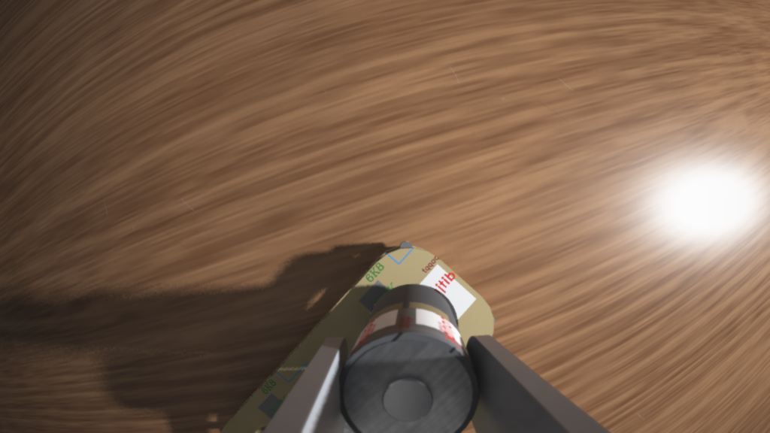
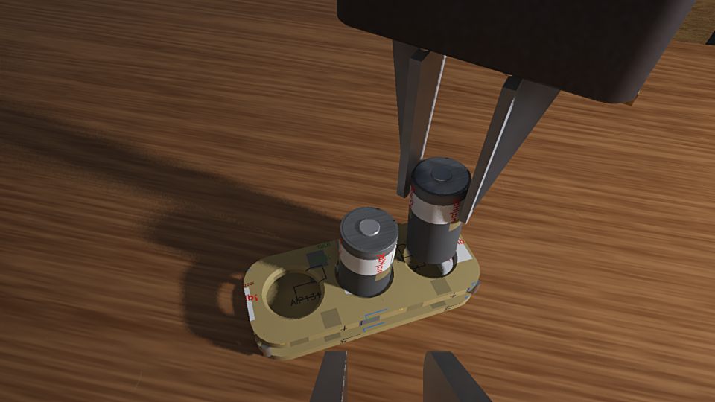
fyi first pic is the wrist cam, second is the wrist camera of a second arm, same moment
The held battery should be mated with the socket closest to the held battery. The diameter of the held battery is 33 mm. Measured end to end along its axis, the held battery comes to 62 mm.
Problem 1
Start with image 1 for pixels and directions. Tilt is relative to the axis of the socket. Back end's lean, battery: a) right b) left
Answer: b
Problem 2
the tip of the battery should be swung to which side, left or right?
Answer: left
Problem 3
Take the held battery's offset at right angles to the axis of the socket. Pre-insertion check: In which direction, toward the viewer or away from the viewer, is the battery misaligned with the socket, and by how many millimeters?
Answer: Toward the viewer, 3.7 mm
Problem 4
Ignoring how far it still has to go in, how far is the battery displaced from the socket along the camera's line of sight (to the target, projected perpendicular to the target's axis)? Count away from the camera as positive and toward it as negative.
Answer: -3.7 mm
